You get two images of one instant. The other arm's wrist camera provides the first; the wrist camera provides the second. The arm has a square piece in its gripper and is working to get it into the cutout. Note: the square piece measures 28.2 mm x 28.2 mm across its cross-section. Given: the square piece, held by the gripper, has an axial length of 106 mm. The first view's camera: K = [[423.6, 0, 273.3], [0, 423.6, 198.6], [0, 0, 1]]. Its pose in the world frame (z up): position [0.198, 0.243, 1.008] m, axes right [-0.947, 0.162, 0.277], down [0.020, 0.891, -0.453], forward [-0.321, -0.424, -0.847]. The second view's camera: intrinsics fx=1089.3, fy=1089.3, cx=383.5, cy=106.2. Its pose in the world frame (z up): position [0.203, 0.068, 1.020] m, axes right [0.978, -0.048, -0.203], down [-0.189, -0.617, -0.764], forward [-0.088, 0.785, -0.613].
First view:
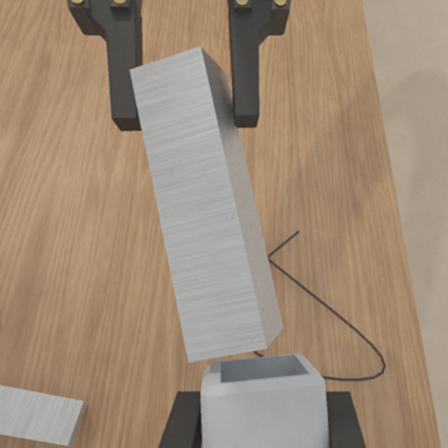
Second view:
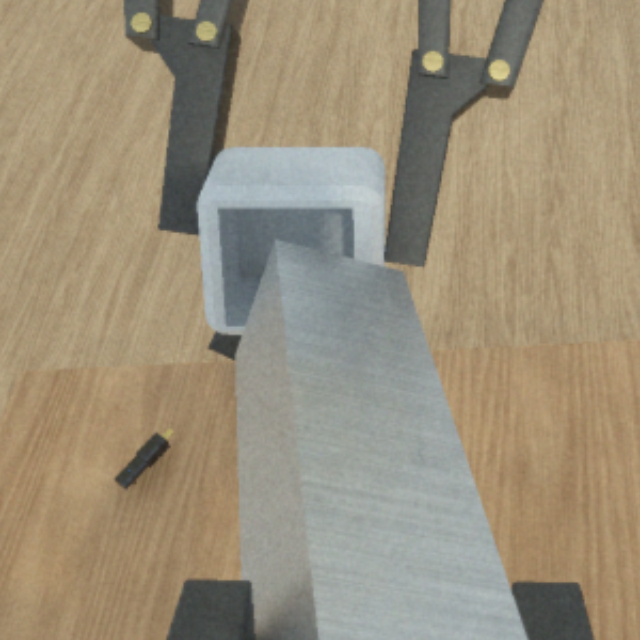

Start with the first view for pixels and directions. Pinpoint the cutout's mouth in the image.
(261, 367)
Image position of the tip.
(239, 343)
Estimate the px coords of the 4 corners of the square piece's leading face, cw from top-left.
(188, 362), (216, 339), (283, 327), (267, 348)
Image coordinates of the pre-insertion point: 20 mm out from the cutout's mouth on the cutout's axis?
(257, 308)
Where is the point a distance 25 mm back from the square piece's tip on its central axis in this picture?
(224, 276)
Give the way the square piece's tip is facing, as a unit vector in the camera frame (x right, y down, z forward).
[0.22, 0.97, -0.10]
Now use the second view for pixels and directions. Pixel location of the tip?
(319, 313)
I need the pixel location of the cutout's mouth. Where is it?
(288, 268)
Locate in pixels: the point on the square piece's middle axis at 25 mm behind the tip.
(330, 380)
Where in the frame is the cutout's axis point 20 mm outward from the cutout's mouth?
(277, 317)
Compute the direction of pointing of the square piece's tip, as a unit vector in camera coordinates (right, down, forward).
[-0.14, -0.33, 0.93]
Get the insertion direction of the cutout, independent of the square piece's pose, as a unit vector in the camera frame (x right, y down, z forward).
[0.02, -0.34, 0.94]
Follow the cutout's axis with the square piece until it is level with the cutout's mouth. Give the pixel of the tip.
(321, 295)
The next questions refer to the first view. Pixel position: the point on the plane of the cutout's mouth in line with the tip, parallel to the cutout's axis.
(240, 364)
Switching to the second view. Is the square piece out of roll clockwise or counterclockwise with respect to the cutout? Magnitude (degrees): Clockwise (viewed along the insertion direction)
20 degrees clockwise
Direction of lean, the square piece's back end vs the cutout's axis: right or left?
Right
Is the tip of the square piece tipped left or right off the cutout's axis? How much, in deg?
9 degrees left
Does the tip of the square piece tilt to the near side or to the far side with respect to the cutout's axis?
Far side
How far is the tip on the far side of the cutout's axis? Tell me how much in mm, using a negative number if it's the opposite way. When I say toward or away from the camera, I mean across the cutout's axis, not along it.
5
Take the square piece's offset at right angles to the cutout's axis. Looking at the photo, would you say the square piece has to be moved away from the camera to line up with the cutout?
No
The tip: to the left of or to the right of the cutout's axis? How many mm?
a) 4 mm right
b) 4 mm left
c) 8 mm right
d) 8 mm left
c
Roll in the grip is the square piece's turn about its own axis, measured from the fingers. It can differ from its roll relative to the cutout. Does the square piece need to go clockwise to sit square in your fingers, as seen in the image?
No
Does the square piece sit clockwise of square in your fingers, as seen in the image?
Yes
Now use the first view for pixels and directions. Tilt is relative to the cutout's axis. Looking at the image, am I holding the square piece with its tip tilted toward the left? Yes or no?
No
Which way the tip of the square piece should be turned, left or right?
It should be turned to the left.
